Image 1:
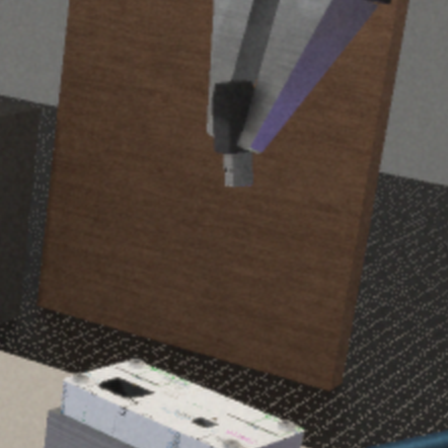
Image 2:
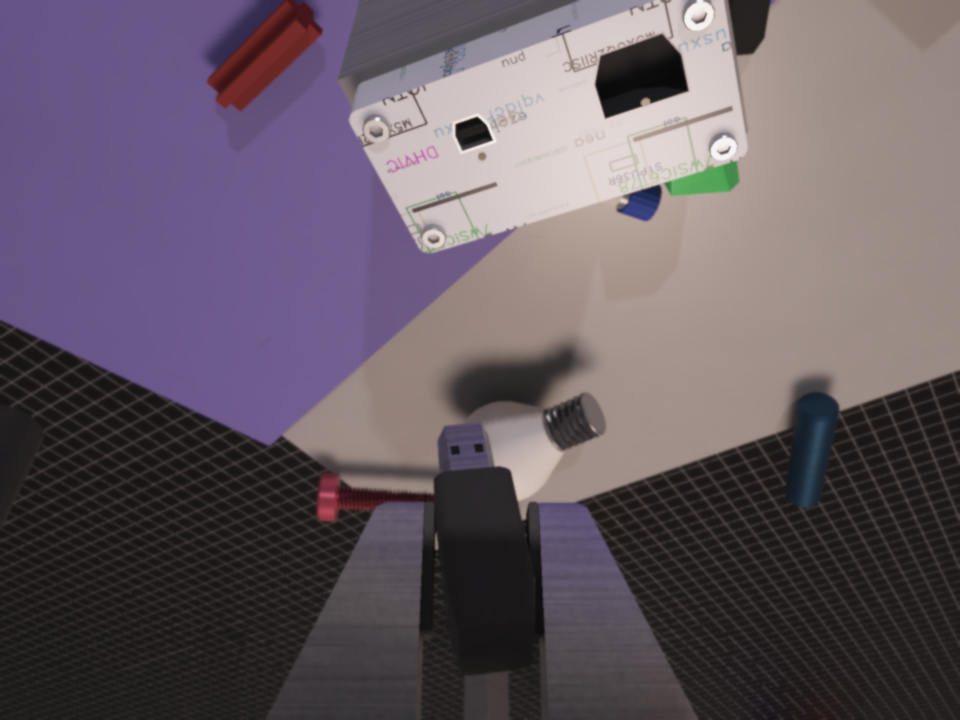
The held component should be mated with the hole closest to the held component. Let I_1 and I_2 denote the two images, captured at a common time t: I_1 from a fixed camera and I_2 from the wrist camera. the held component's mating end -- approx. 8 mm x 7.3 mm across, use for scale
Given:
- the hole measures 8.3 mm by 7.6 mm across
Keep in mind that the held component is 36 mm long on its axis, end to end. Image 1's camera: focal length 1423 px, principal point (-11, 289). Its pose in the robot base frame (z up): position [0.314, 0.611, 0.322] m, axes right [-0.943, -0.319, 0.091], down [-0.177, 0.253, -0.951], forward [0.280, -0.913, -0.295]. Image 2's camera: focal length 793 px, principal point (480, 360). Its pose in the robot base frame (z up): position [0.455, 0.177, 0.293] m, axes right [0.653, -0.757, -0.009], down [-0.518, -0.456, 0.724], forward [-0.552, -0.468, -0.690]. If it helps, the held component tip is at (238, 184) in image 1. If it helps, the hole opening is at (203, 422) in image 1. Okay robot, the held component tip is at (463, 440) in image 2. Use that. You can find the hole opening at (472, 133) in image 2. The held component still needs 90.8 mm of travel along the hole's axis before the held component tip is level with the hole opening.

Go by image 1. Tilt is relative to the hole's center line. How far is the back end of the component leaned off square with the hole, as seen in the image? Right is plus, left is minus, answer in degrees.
-11°
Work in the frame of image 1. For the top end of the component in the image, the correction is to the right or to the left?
right
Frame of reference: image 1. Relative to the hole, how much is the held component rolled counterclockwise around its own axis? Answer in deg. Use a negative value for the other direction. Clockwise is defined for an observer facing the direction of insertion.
-22
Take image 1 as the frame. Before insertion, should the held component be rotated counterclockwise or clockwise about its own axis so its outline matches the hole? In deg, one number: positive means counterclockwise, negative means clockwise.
22
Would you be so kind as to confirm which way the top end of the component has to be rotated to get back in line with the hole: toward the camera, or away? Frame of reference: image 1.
Toward
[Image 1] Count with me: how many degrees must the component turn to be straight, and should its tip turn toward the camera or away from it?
2 degrees, away from the camera.
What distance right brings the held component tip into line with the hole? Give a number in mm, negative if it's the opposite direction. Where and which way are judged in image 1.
0.0
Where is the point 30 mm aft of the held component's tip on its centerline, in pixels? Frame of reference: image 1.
(234, 99)
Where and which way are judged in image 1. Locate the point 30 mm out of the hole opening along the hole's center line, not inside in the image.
(214, 347)
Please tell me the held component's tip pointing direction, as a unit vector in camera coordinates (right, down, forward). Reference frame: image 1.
[0.09, 0.97, 0.22]
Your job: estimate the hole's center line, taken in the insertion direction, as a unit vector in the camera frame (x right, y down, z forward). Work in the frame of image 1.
[-0.09, 0.95, 0.30]
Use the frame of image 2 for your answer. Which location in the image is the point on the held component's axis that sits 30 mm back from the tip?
(489, 605)
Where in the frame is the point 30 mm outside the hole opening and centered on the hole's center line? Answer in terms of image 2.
(469, 208)
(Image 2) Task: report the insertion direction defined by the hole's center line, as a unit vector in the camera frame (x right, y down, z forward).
[0.01, -0.72, 0.69]
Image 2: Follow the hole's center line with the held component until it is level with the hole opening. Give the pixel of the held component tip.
(472, 133)
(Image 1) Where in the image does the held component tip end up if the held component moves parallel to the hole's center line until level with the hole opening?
(203, 422)
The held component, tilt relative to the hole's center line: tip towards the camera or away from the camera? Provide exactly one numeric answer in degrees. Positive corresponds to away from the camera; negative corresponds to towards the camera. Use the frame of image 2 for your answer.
8
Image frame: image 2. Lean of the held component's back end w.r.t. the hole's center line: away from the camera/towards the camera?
Towards
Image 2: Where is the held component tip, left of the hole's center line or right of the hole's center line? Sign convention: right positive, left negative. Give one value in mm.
0.0
